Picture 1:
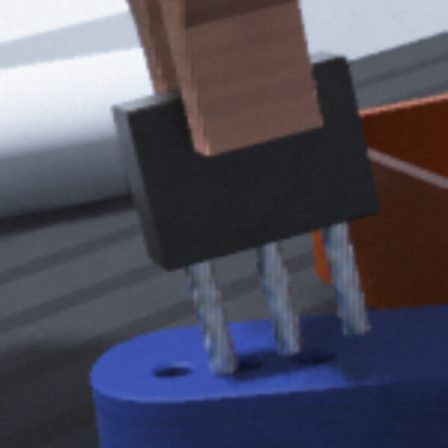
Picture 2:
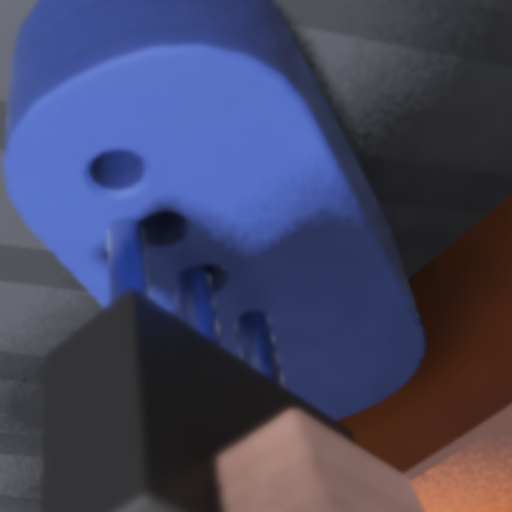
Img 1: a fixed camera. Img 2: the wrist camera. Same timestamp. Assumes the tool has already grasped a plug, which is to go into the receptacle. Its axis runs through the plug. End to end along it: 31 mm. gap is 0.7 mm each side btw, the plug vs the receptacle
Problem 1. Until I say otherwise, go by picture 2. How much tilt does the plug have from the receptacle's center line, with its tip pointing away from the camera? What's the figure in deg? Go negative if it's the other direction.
+8

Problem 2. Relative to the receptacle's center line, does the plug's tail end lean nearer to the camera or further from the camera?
Nearer

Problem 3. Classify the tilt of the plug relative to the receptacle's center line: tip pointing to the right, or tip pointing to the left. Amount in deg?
Left, 1°

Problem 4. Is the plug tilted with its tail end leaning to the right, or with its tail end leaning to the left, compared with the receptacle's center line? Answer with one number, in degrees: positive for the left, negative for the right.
-1

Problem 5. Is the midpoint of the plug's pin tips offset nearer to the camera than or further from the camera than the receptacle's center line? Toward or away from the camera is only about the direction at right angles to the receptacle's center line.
Further

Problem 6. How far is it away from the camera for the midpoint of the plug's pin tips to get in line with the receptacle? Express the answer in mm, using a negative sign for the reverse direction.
-5

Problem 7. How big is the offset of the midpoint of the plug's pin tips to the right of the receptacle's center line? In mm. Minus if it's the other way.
+2

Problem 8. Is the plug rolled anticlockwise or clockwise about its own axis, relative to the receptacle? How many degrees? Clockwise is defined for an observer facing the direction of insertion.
Anticlockwise, 17°
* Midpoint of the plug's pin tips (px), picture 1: (291, 350)
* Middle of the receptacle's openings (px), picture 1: (243, 363)
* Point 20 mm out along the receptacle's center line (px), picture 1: (224, 193)
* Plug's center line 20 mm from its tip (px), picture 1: (251, 179)
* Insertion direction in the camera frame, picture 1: [0.08, 0.92, 0.38]
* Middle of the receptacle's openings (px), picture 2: (163, 233)
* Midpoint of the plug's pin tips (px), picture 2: (192, 280)
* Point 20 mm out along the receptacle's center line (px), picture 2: (184, 438)
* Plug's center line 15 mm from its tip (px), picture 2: (211, 410)
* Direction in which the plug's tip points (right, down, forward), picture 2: [-0.04, -0.51, 0.86]
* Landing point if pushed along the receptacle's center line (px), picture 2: (191, 270)
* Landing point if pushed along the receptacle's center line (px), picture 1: (292, 360)

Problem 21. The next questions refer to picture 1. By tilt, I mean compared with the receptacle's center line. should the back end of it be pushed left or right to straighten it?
right

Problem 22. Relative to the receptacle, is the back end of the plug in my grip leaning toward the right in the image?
No
